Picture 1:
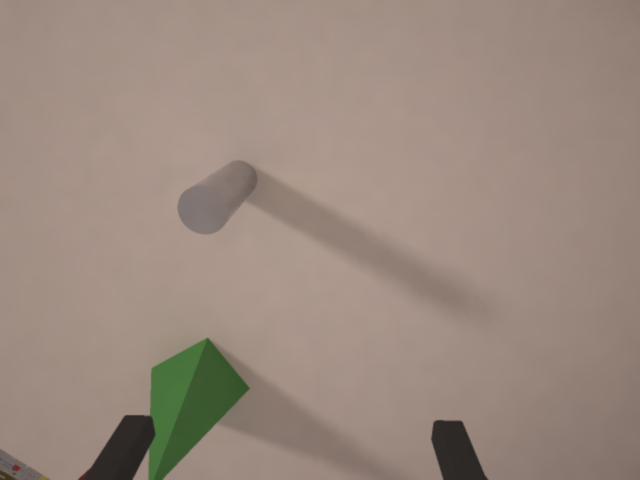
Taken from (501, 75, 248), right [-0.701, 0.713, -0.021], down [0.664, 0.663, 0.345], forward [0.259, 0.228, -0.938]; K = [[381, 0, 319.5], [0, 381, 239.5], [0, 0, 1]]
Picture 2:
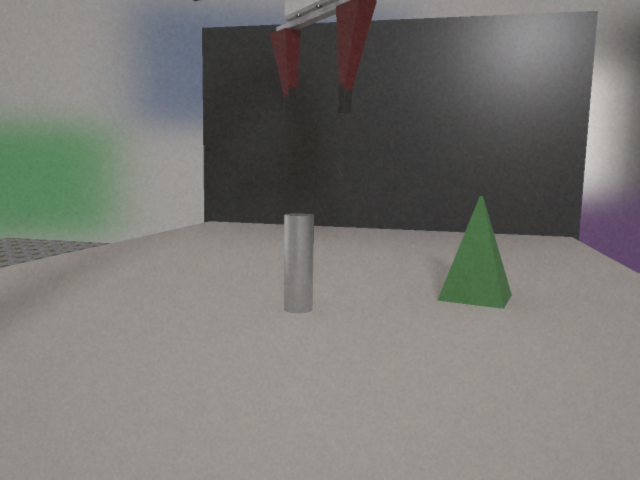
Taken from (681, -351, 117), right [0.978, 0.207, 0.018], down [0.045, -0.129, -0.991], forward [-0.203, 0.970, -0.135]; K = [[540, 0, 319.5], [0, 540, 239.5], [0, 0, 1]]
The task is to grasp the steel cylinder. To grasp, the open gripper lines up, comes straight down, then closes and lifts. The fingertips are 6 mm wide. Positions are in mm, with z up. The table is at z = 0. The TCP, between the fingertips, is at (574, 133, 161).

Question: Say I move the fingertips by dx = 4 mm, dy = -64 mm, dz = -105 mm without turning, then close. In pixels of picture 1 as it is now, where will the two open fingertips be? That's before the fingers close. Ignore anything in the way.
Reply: (137, 201) and (295, 202)

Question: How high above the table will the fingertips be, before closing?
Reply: 56 mm

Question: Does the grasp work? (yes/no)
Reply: yes

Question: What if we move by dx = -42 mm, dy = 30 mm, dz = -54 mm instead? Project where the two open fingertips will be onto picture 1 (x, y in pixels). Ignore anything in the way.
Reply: (325, 308) and (523, 310)
